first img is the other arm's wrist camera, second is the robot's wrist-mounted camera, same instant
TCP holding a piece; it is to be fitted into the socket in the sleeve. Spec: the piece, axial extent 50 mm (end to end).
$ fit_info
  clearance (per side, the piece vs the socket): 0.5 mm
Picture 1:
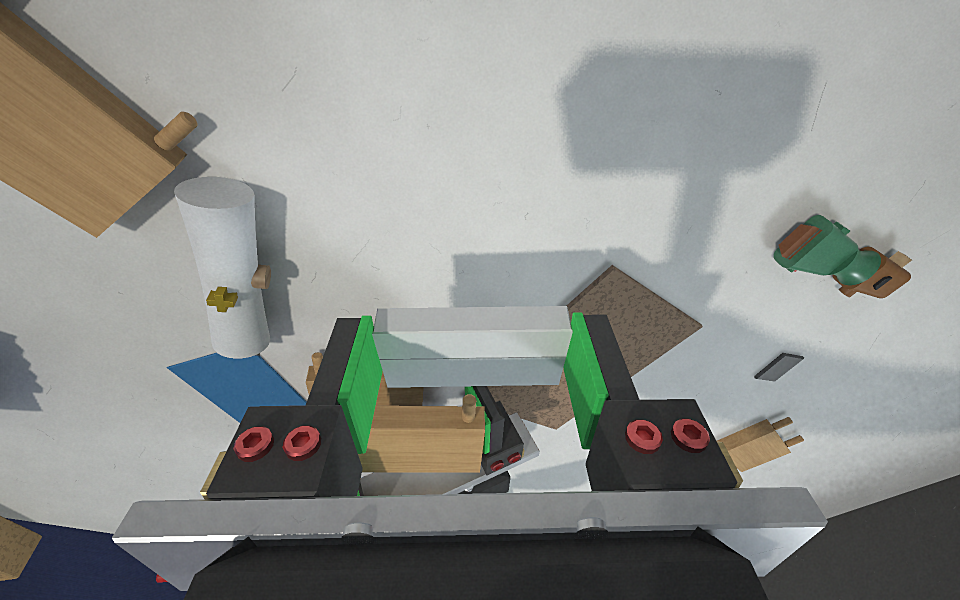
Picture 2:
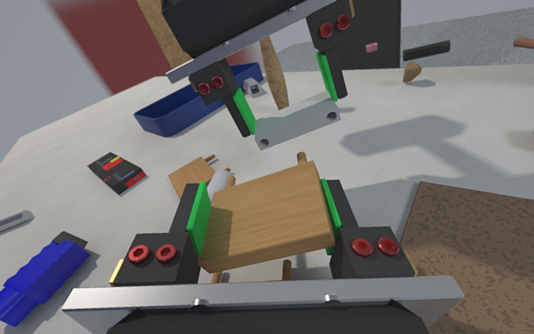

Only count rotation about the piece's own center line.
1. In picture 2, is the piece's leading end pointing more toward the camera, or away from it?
Away
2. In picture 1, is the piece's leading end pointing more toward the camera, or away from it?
Toward
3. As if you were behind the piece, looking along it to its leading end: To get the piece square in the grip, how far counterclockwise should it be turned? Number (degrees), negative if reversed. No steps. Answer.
-23.5
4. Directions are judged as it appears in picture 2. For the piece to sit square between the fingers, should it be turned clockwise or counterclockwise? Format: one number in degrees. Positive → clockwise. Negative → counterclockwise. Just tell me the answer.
23.5
